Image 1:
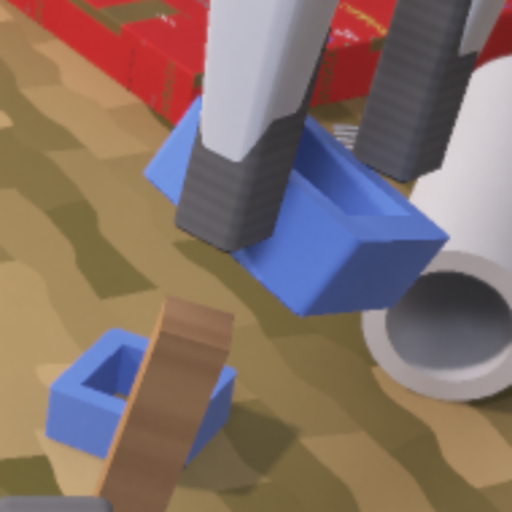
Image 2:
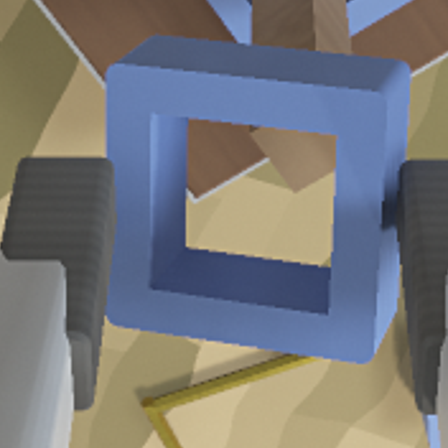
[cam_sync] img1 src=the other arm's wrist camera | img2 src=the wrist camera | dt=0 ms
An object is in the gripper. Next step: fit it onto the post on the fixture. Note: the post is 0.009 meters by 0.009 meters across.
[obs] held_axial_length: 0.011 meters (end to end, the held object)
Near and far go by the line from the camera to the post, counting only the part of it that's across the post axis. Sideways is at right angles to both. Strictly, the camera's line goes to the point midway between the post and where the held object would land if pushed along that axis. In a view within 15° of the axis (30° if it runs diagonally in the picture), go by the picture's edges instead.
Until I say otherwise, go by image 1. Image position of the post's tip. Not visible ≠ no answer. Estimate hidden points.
(197, 322)
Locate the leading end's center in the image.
(269, 242)
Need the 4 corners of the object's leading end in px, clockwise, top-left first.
(138, 172), (243, 175), (394, 309), (298, 318)
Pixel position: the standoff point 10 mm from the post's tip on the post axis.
(223, 256)
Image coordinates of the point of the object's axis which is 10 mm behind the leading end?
(318, 178)
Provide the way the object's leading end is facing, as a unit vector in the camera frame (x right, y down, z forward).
[-0.48, 0.73, 0.48]
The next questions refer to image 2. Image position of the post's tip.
(306, 144)
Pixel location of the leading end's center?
(271, 175)
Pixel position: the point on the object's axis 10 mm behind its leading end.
(244, 209)
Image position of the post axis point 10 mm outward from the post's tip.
(308, 189)
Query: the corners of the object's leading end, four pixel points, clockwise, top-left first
(146, 32), (412, 60), (397, 318), (143, 281)
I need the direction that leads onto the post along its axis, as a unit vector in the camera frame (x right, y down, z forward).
[0.02, -0.45, 0.89]
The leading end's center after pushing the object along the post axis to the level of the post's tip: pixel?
(271, 117)
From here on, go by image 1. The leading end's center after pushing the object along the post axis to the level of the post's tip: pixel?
(235, 327)
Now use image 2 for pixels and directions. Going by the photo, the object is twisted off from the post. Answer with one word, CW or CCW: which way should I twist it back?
CCW
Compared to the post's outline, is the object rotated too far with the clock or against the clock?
with
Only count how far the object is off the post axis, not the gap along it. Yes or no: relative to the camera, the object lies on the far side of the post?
No
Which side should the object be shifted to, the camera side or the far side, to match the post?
The far side, 3.3 mm.
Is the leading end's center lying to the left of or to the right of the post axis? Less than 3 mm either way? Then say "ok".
Left
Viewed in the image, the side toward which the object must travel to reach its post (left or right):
Right
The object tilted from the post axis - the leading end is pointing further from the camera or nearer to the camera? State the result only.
Further
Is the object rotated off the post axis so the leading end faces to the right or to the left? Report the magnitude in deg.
Right, 15°
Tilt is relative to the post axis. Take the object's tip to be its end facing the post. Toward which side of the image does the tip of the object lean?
Right
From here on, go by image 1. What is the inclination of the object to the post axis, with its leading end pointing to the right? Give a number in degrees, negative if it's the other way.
-15
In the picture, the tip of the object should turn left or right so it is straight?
right
